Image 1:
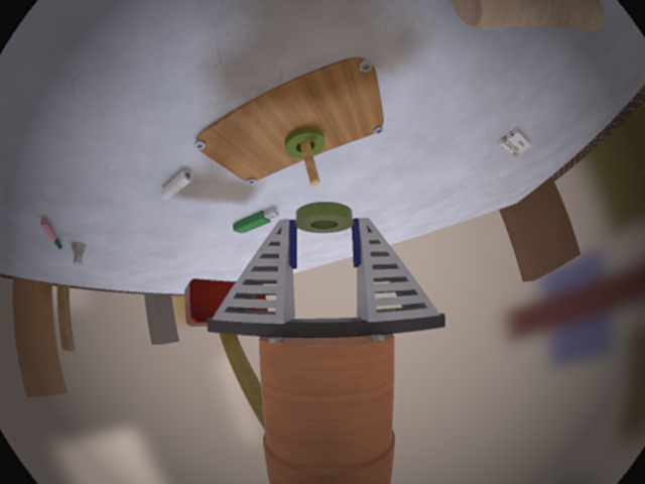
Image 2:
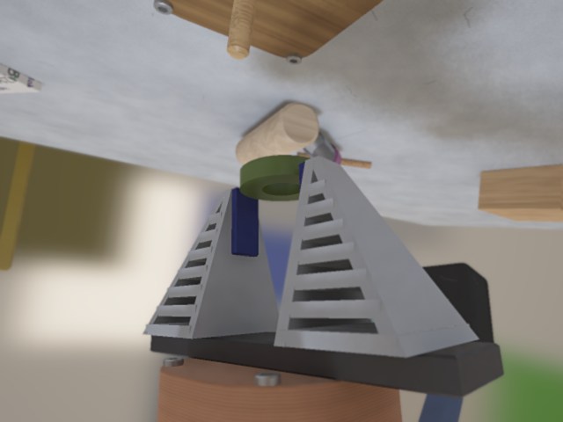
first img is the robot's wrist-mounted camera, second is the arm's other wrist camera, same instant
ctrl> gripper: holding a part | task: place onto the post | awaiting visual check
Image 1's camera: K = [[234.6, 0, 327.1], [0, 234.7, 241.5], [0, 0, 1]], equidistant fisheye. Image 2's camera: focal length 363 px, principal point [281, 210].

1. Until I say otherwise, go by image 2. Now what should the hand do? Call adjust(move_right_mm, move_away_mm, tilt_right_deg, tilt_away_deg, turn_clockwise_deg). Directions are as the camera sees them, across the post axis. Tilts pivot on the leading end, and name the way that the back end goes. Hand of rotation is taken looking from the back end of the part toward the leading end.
adjust(-17.0, -11.9, -8, 10, 0)
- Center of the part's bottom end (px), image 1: [324, 212]
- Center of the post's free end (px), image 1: [315, 184]
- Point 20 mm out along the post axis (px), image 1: [324, 215]
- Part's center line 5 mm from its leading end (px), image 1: [324, 223]
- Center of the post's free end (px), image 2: [237, 55]
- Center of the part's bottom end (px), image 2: [282, 171]
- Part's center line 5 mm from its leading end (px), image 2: [282, 187]
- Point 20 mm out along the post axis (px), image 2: [226, 128]
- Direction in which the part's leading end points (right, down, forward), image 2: [-0.02, -0.97, 0.25]
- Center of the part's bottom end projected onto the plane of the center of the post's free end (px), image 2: [294, 85]
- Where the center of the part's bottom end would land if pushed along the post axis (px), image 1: [311, 164]
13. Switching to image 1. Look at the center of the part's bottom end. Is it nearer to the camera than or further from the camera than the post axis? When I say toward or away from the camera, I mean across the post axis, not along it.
Nearer
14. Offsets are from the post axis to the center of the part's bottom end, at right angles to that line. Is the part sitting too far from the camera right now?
No
